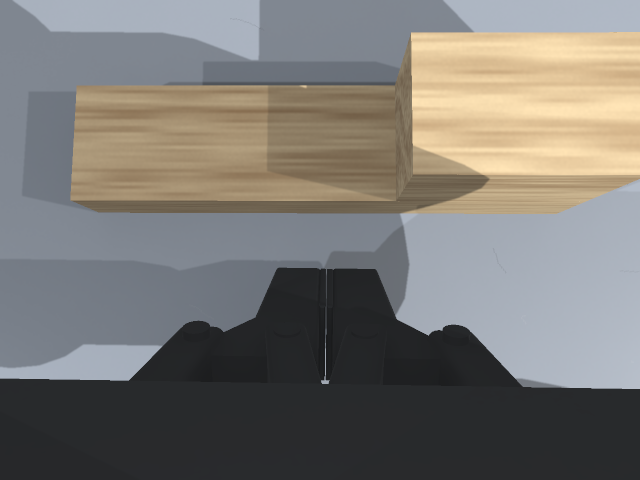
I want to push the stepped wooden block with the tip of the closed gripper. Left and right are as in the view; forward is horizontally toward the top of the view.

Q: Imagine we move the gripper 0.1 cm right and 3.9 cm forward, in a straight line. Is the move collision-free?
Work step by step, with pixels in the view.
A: Path of the gripper's tip: (326, 302) to (331, 134)
Height above the table: 0.8 cm to 0.8 cm
After 1.5 cm, a finger hits the stepped wooden block at (282, 203).
Answer: No.

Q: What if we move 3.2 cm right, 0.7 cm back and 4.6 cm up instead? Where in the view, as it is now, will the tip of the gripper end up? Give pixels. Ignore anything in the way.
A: (541, 346)

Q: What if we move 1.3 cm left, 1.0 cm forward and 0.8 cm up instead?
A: (265, 254)
